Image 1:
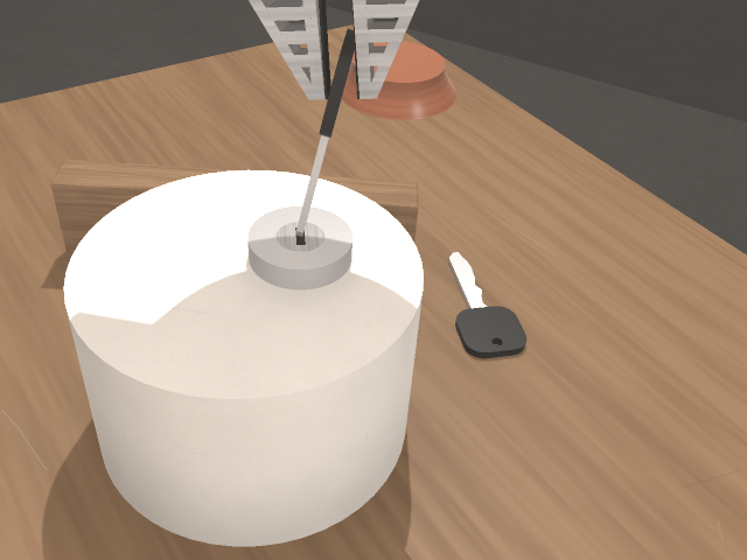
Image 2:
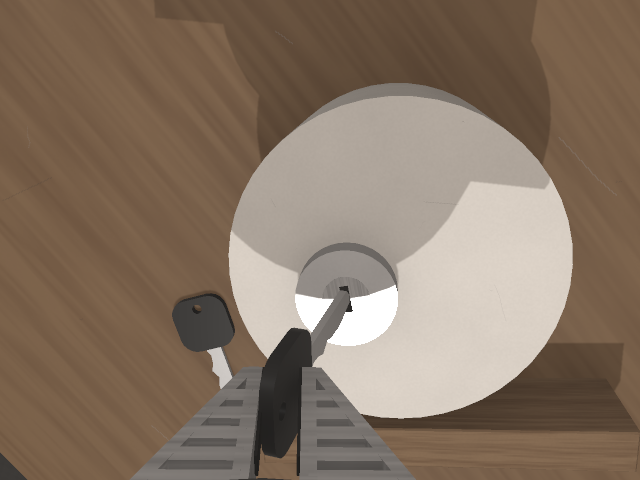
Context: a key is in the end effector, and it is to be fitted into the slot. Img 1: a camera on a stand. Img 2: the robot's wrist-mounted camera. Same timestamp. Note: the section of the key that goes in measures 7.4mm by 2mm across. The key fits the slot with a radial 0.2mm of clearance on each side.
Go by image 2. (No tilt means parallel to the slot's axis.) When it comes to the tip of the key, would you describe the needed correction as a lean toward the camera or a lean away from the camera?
Away
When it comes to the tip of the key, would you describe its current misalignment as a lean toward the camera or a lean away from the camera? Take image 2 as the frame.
Toward
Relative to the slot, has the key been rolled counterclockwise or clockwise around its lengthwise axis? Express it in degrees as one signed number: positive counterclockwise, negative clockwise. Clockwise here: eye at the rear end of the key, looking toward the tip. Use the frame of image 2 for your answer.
-12
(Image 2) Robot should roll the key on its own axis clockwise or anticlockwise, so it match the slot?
anticlockwise
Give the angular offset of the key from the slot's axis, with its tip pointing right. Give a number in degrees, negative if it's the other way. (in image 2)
11
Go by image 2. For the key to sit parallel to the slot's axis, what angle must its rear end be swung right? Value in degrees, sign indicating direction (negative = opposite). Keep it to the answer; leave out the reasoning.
11
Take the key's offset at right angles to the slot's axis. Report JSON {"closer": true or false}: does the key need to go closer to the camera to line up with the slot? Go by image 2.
{"closer": false}
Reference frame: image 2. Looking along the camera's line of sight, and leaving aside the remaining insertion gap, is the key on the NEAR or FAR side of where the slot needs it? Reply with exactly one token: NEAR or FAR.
NEAR
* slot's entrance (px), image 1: (300, 236)
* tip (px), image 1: (299, 233)
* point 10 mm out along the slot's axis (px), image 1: (300, 206)
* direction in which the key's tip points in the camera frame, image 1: [-0.26, 0.77, 0.58]
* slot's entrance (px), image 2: (346, 299)
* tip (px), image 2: (346, 298)
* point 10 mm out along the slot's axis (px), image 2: (343, 313)
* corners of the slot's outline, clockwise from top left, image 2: (339, 286), (347, 285), (353, 311), (344, 312)
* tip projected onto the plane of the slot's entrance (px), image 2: (346, 295)
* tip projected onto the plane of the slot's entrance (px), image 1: (299, 238)
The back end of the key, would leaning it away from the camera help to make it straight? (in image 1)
No
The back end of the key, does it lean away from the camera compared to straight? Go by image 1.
Yes
